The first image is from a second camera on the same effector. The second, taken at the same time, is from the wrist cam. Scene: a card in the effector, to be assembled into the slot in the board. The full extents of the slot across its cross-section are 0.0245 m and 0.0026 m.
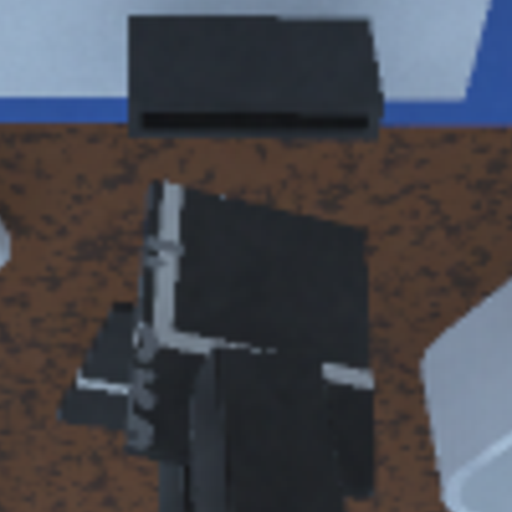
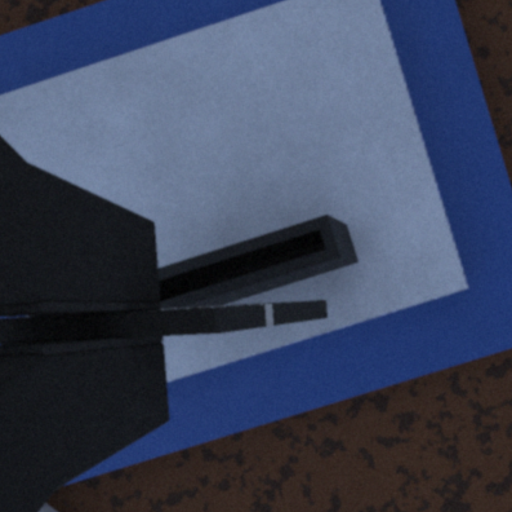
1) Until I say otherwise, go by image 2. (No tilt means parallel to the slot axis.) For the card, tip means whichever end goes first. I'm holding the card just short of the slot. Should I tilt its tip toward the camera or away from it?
Away from the camera.
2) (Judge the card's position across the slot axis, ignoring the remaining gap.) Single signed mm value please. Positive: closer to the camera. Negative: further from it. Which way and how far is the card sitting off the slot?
2.2
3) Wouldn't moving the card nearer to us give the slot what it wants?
No
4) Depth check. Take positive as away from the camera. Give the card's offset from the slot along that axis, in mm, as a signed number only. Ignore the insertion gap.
-2.2
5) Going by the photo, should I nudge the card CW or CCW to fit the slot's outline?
Nudge it 14° CCW.
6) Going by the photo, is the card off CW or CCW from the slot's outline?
It's off 14° CW.
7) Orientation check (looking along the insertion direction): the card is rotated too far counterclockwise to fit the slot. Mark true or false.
False
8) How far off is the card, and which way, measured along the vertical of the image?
5.4 mm toward the bottom
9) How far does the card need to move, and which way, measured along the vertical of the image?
5.4 mm toward the top
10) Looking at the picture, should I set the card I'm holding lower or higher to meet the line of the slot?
higher
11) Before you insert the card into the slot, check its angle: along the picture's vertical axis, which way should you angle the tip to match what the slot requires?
Down
